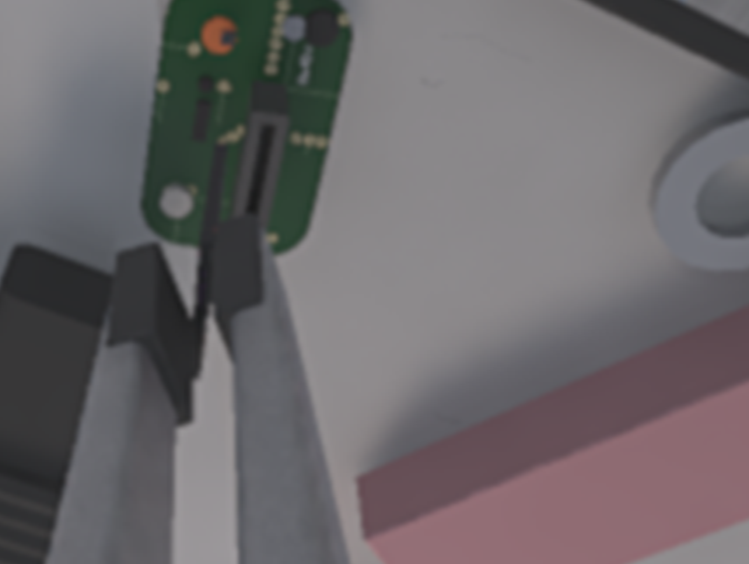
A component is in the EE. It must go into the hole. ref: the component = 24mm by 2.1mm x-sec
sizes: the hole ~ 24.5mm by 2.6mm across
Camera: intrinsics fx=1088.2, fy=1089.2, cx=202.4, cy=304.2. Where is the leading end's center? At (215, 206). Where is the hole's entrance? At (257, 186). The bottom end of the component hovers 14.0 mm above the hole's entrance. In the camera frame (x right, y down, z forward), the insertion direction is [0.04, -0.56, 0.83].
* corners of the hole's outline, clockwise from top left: (261, 123), (276, 125), (252, 245), (238, 243)
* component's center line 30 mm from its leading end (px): (200, 306)

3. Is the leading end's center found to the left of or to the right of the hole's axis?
left

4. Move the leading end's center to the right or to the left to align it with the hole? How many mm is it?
right, 7.1 mm
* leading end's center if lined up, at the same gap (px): (257, 225)
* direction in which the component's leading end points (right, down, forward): [0.08, -0.55, 0.83]

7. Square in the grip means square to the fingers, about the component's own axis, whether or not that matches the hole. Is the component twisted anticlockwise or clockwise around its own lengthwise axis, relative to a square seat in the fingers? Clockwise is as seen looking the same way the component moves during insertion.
clockwise
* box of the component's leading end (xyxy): [203, 140, 228, 268]
